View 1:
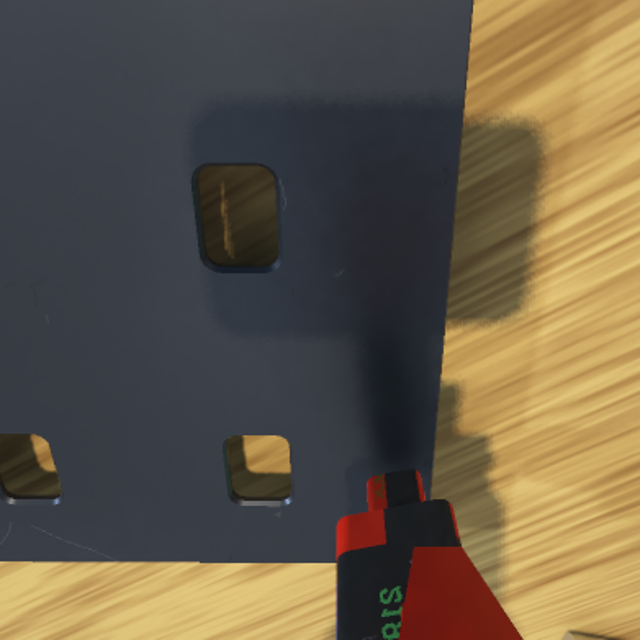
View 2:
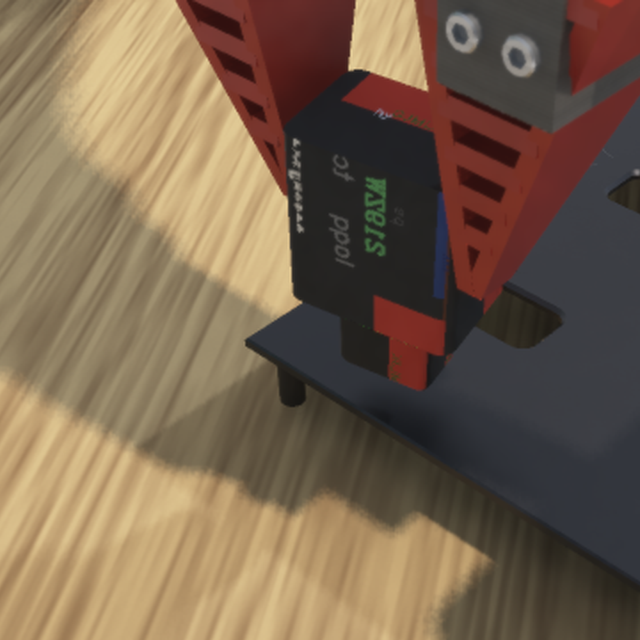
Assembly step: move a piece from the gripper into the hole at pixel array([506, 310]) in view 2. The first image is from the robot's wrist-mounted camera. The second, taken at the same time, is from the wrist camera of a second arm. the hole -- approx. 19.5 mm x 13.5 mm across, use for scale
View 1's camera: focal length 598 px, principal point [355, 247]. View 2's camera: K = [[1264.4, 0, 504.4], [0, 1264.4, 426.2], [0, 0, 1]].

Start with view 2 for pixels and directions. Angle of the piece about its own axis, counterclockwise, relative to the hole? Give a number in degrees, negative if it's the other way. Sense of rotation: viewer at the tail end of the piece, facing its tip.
13
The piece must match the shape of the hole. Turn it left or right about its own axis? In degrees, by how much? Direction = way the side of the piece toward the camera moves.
13 degrees left
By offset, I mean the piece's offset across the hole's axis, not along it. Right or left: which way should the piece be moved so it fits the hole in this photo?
right
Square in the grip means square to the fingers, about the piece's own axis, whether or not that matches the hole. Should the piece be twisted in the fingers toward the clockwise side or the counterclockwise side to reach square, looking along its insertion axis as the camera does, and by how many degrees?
the clockwise side, 12 degrees
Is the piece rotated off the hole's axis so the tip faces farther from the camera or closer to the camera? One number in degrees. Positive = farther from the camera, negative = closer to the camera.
3
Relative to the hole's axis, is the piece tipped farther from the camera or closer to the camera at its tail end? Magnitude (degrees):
3 degrees closer
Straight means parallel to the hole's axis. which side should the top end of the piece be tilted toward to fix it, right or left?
left
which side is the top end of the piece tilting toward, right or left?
right
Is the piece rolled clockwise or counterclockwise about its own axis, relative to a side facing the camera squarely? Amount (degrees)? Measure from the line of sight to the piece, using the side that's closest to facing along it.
28 degrees clockwise
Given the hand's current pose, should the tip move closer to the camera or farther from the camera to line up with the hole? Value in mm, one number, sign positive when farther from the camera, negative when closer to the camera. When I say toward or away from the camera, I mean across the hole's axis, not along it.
23.4
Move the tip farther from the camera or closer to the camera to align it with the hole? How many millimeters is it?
23.4 mm farther
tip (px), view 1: [399, 501]
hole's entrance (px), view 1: [259, 471]
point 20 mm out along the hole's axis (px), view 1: [244, 553]
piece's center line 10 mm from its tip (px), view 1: [404, 541]
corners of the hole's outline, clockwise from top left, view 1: [224, 438], [288, 438], [291, 503], [232, 503]
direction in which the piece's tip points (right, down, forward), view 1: [-0.02, -0.38, 0.92]
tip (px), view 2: [396, 357]
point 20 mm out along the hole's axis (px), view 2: [512, 222]
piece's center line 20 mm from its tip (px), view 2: [399, 266]
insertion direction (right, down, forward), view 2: [-0.05, 0.72, 0.69]
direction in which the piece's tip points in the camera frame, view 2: [-0.08, 0.68, 0.73]
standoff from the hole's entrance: 7.6 mm
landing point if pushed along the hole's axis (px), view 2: [397, 390]
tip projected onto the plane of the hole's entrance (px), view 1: [397, 473]
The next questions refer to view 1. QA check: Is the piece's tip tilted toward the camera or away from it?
The tip is tilted 3° away from the camera.
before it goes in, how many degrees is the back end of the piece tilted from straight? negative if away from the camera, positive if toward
+3°
